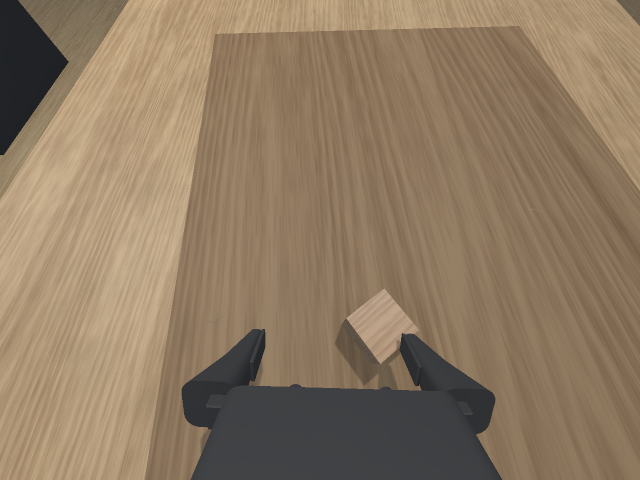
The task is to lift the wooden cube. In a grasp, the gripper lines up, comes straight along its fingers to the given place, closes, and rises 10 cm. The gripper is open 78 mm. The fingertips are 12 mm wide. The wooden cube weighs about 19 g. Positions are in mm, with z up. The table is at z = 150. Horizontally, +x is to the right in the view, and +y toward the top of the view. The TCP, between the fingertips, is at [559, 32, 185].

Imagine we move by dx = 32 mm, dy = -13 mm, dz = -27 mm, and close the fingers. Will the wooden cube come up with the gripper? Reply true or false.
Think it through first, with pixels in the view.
Open fingertips: [320, 361] and [439, 365]
Their height above the table: 9 mm
Way in: clear.
The fingers overlap it by 7 mm from their tips.
They only catch its edge, so the first finger pushes it aside.
Answer: false

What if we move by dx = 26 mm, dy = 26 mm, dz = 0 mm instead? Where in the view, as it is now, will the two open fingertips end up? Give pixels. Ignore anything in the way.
[310, 293] and [435, 297]
